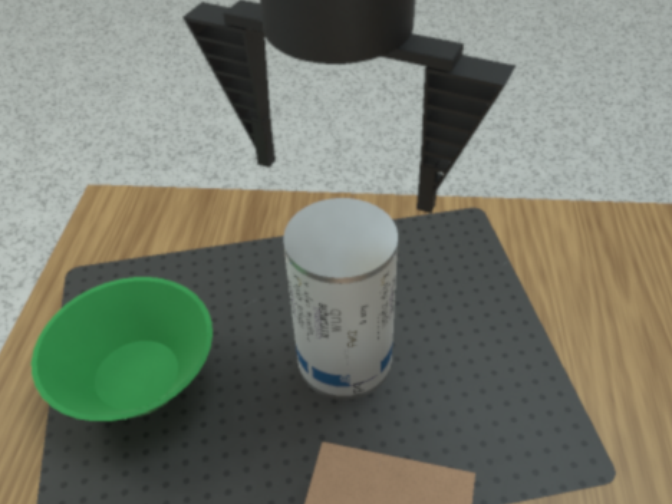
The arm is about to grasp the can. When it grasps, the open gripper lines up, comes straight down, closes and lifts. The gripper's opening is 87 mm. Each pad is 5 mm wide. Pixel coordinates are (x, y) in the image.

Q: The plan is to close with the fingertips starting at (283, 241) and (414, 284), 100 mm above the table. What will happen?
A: It's held firmly, and lifts cleanly.
